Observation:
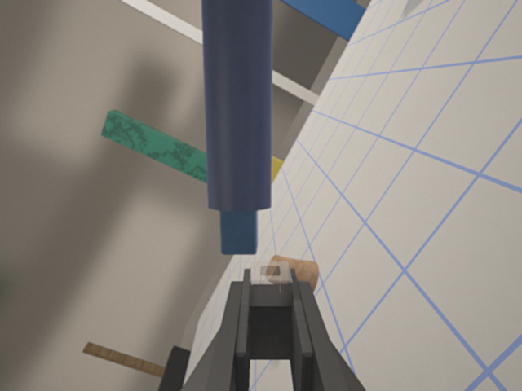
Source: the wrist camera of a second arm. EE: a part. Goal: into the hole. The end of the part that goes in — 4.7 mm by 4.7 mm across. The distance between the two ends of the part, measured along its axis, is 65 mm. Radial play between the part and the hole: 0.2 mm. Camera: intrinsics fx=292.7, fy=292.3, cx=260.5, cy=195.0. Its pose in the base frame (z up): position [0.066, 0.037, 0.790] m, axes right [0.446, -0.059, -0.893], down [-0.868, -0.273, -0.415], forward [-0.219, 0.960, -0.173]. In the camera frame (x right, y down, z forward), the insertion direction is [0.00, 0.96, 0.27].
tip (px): (240, 248)
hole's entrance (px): (270, 270)
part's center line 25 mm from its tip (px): (237, 50)
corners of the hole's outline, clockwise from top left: (260, 265), (279, 265), (280, 275), (260, 275)
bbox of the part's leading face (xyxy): [220, 242, 258, 255]
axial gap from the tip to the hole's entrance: 21.3 mm
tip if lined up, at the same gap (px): (271, 190)
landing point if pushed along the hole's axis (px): (242, 374)
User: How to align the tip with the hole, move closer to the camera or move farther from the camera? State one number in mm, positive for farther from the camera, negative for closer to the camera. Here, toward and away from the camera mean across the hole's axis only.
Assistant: 30.9
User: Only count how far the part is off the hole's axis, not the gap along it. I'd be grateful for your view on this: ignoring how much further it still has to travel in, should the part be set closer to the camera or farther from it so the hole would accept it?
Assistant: farther
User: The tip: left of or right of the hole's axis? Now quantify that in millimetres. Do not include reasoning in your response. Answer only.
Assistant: left, 5.3 mm
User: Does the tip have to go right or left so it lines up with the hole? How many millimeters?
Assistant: right, 5.3 mm
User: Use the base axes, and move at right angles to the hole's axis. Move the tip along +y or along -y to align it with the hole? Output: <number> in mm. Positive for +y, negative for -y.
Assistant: 30.5
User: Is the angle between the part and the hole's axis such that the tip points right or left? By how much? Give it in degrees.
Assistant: 0°
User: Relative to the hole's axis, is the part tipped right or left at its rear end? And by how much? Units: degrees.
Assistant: 0°
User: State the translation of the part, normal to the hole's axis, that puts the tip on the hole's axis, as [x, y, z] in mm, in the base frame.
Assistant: [3.1, 30.5, -6.3]
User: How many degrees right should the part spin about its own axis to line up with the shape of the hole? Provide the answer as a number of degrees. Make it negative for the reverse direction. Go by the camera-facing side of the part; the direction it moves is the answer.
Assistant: 2
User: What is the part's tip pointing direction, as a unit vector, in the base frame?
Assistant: [-0.89, -0.10, -0.44]
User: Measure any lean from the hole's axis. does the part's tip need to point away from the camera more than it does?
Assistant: yes
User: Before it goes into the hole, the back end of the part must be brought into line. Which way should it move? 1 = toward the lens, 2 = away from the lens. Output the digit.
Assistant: 1
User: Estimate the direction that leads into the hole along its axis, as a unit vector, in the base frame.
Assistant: [-0.89, 0.00, -0.45]
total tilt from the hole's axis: 6°
